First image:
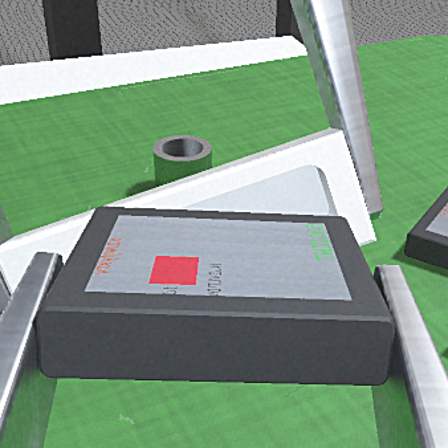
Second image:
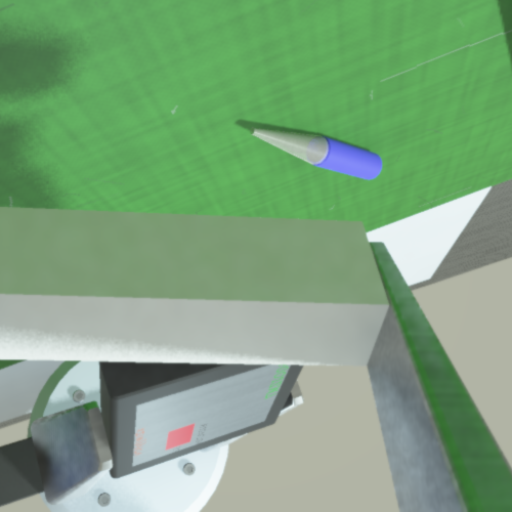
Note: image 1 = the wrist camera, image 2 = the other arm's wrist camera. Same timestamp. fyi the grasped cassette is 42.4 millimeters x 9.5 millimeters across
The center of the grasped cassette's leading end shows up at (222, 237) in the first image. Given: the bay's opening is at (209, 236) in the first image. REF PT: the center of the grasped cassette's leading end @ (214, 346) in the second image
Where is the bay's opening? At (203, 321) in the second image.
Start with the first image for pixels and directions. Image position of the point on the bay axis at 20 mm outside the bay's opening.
(208, 258)

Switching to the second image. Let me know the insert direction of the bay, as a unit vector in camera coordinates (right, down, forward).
[0.08, -0.74, -0.66]

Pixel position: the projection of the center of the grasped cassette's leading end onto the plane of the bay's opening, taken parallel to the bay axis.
(216, 322)

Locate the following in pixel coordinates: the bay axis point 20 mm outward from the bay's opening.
(198, 386)

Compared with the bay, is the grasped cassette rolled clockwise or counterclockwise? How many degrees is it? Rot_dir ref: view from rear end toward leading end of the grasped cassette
Clockwise, 21°

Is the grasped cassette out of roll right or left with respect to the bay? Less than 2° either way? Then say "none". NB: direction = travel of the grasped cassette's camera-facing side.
Right

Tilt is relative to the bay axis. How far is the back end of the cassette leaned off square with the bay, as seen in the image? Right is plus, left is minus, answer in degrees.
-4°

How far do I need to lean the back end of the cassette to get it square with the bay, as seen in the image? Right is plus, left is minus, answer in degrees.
4°

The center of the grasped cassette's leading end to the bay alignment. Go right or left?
Left

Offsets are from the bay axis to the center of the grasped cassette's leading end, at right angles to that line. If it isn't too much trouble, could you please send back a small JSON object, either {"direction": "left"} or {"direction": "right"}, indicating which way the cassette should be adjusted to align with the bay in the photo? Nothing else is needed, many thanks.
{"direction": "left"}

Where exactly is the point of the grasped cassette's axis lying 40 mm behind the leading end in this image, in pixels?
(192, 431)

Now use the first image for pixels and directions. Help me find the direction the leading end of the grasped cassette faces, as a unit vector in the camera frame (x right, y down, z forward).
[-0.06, -0.37, 0.93]

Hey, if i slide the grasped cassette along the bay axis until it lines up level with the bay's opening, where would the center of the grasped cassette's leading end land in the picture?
(222, 231)

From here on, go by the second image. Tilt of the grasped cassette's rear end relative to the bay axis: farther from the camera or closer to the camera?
Farther

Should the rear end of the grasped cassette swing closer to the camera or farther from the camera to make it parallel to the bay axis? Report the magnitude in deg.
Closer, 8°

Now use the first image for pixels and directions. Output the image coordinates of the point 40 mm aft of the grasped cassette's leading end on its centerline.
(218, 345)
